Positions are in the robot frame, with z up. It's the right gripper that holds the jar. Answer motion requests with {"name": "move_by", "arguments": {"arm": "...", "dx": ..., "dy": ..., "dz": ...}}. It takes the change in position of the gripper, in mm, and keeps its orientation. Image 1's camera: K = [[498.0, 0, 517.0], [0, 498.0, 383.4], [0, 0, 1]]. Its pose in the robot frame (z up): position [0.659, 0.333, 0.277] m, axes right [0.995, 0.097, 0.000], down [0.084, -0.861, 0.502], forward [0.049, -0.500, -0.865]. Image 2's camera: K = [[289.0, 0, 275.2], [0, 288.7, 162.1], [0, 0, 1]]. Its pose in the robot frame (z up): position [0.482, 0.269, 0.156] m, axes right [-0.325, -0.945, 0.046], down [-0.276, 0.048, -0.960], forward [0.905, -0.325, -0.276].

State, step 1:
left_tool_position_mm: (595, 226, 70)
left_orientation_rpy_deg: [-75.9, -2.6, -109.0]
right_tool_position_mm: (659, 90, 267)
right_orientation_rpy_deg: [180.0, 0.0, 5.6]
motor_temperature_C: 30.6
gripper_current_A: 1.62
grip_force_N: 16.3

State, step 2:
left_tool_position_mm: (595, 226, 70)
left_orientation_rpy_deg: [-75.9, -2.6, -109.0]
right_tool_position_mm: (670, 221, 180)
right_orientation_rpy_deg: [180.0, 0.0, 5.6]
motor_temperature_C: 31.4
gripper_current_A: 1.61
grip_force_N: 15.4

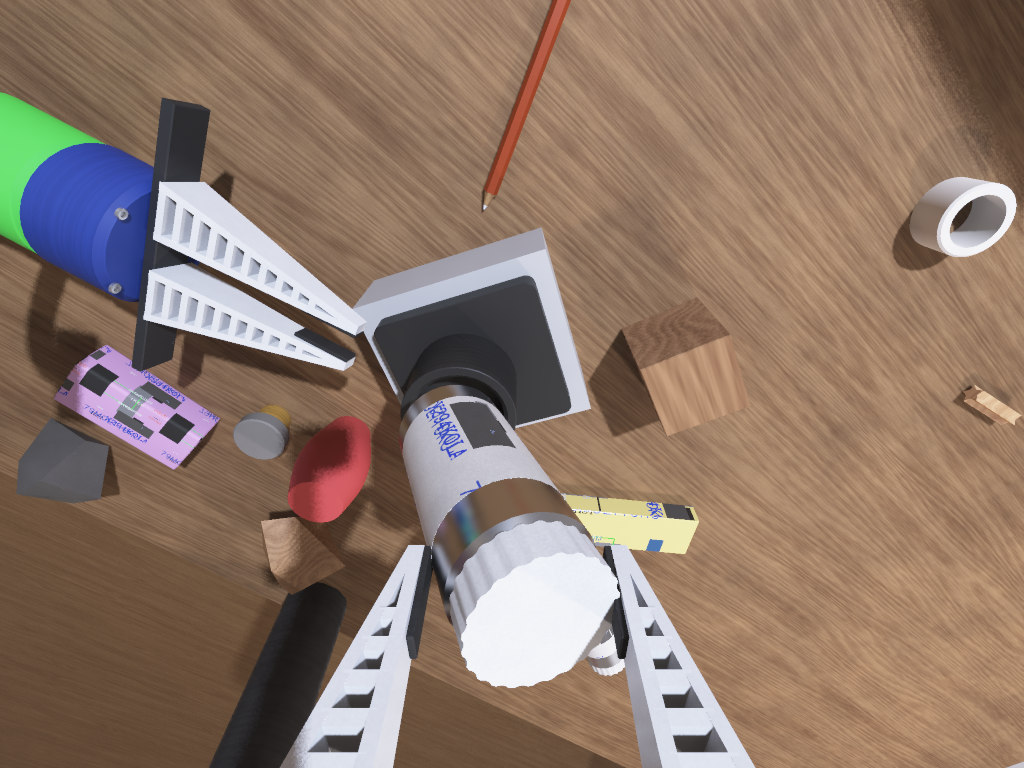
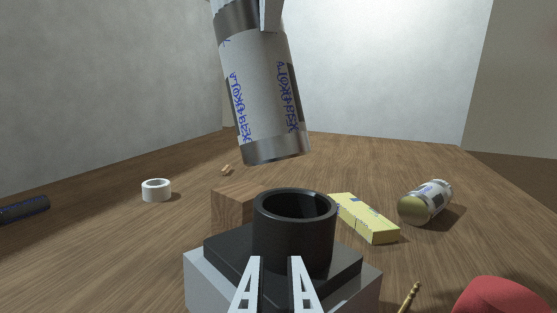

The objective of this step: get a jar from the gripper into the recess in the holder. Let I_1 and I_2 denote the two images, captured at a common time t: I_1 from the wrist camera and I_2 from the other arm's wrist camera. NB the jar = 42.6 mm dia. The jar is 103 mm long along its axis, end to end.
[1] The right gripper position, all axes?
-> (670, 221, 180)
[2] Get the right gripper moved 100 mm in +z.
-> {"name": "move_by", "arguments": {"arm": "right", "dx": 0, "dy": 0, "dz": 100}}
